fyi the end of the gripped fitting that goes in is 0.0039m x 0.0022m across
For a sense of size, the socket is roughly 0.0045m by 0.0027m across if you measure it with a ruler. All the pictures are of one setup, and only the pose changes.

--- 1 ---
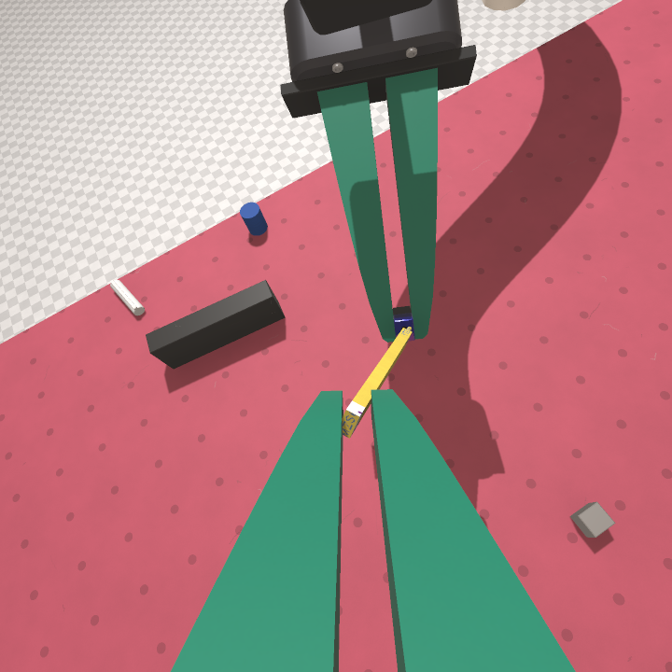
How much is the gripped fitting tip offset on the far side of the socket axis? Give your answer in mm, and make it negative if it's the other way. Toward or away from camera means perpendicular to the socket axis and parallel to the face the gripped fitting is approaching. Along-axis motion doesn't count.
-2

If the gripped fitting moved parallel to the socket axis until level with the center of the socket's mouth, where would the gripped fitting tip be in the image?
(408, 327)

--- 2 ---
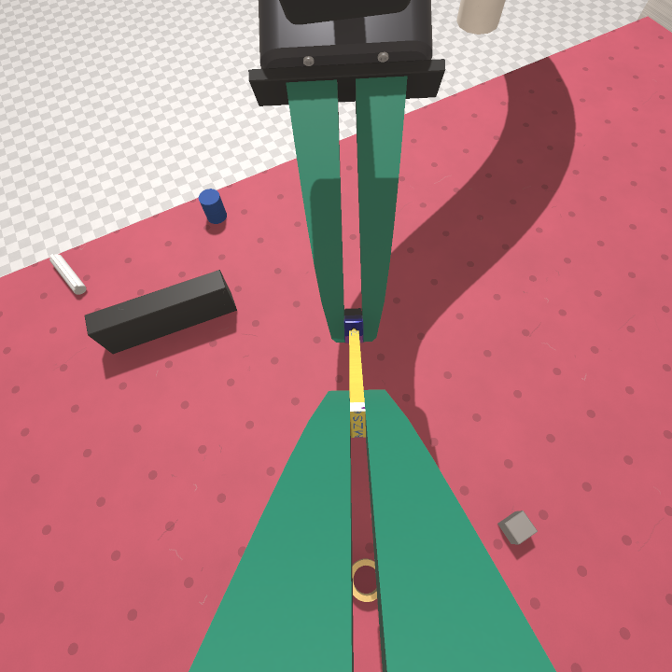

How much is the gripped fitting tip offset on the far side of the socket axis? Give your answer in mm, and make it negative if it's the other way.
0

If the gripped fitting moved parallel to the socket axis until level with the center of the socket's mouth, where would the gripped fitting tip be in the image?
(353, 332)

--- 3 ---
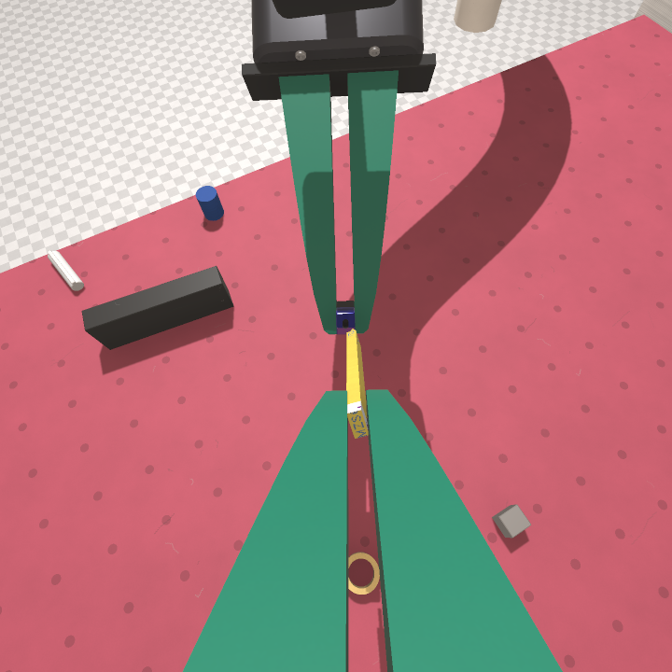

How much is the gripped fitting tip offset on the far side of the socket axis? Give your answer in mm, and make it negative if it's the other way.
+3

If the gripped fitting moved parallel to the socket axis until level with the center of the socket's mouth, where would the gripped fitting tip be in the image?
(353, 330)

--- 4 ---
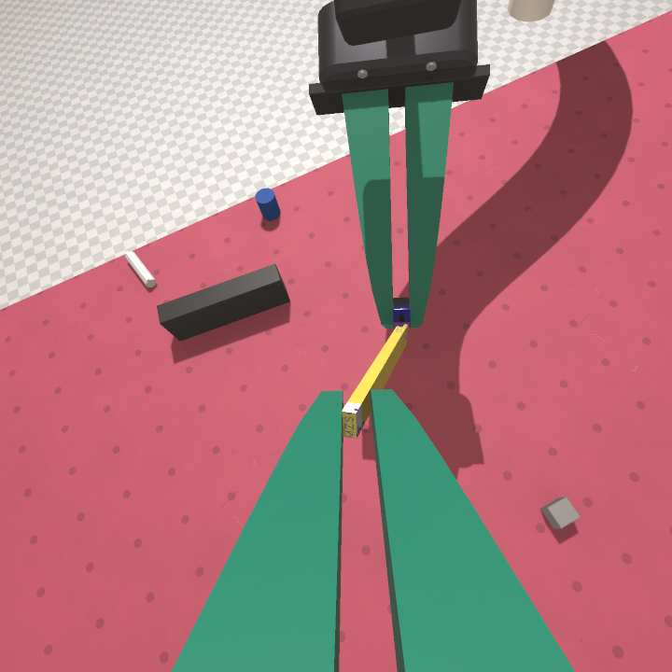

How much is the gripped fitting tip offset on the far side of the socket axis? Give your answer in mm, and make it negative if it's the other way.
-4

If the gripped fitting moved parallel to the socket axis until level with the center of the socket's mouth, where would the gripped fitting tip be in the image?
(404, 311)

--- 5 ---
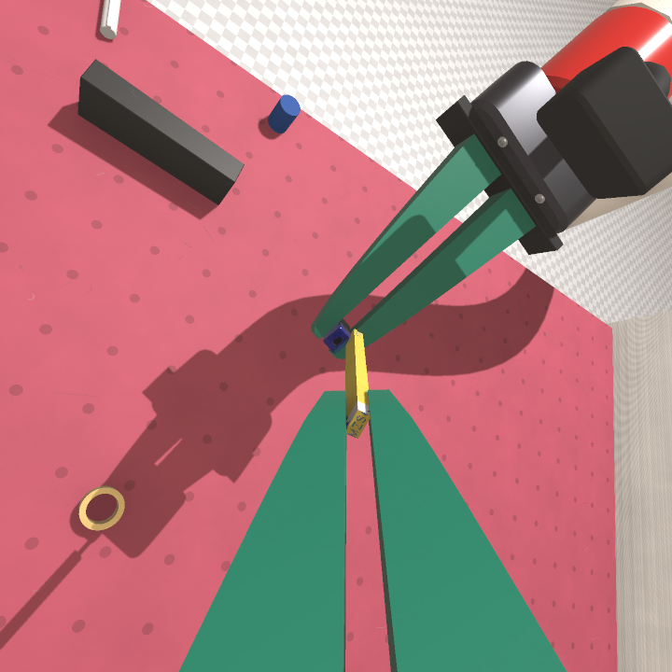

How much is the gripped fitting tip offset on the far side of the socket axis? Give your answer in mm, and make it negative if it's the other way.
-3

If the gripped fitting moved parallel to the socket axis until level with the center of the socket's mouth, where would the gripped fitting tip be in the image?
(353, 332)

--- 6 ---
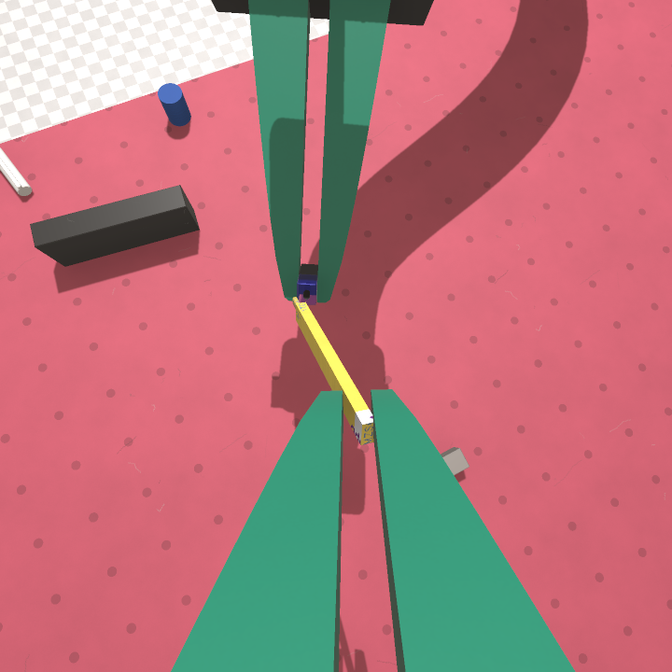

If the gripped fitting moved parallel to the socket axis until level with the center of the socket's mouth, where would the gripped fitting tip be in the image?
(296, 293)

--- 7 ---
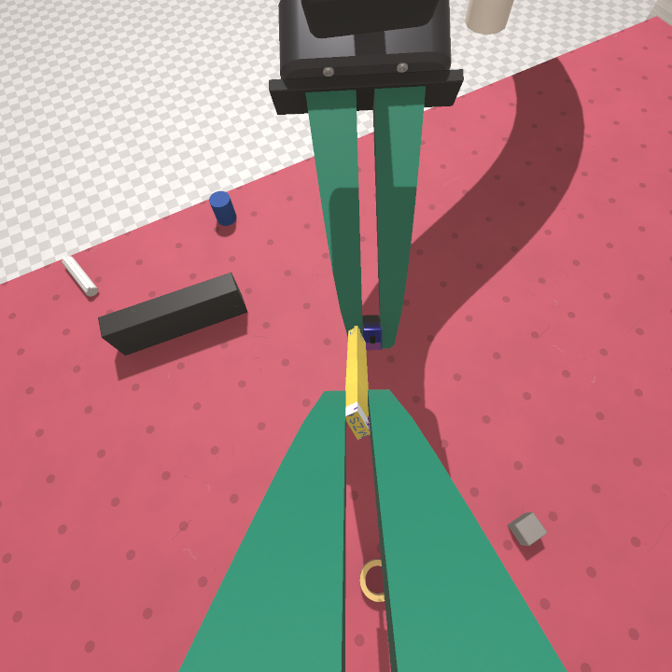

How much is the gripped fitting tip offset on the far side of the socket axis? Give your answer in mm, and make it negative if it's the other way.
-7

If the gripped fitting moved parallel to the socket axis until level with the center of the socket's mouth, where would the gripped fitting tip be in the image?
(356, 327)

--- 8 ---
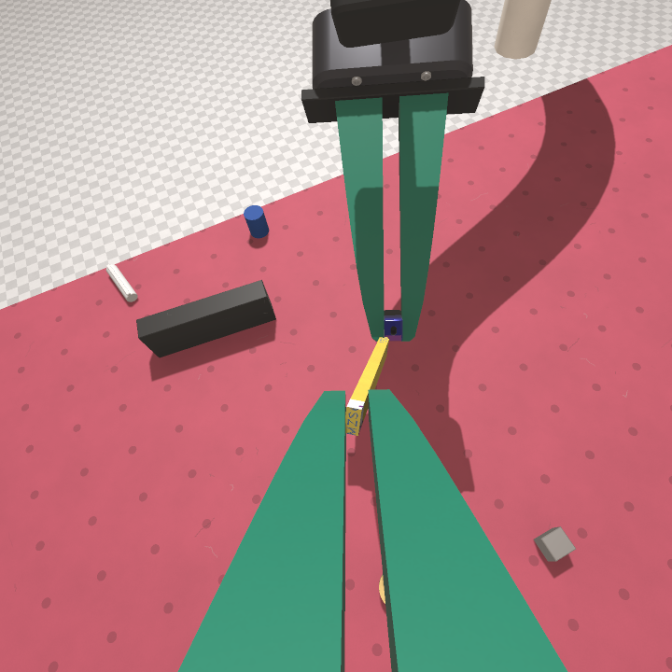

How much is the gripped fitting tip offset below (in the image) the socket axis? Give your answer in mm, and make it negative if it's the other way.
+2

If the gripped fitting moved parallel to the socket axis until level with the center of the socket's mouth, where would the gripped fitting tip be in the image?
(385, 334)
